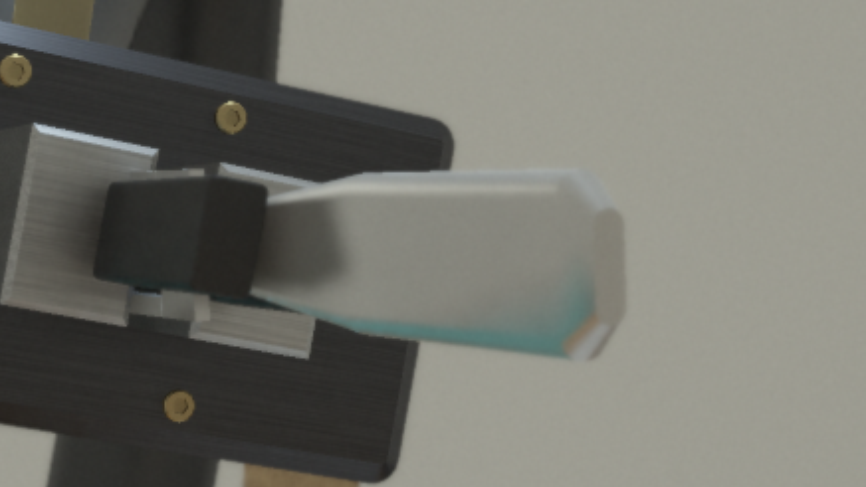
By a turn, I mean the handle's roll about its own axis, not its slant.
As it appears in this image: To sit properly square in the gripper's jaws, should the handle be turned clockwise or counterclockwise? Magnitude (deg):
Clockwise, 13°
